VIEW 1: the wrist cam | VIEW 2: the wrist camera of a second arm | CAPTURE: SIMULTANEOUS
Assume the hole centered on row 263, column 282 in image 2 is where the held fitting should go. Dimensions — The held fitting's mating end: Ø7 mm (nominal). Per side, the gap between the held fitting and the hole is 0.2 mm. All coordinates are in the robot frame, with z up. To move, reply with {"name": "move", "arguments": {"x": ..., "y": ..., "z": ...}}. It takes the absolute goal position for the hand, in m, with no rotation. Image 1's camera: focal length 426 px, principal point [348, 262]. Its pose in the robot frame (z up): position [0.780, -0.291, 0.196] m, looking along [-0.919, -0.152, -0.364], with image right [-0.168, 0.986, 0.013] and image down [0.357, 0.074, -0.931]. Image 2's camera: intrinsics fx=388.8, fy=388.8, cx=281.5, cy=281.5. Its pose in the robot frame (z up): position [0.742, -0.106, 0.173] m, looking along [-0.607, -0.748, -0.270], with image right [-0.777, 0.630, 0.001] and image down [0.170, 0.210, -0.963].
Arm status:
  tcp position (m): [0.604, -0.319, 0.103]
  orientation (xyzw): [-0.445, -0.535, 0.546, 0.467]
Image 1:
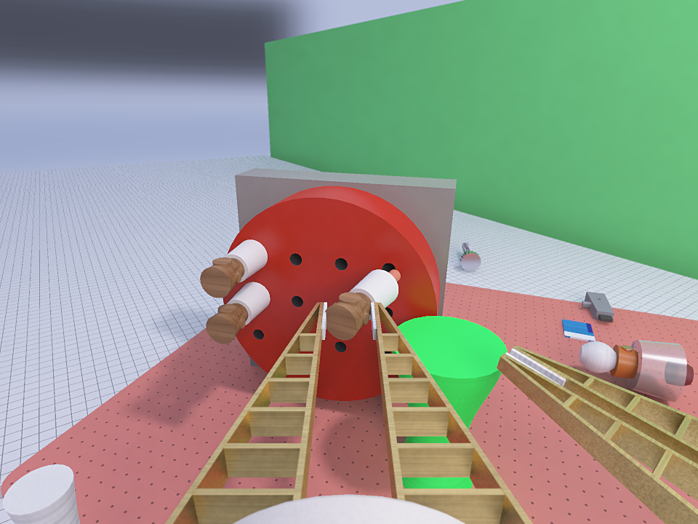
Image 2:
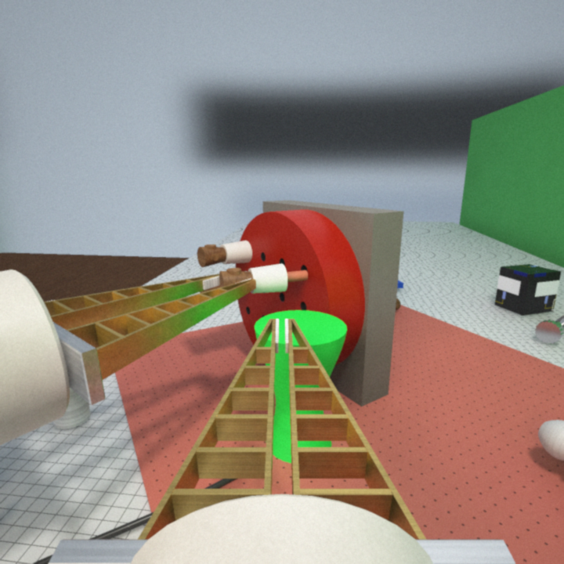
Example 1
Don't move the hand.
{"name": "move", "arguments": {"x": 0.604, "y": -0.319, "z": 0.103}}
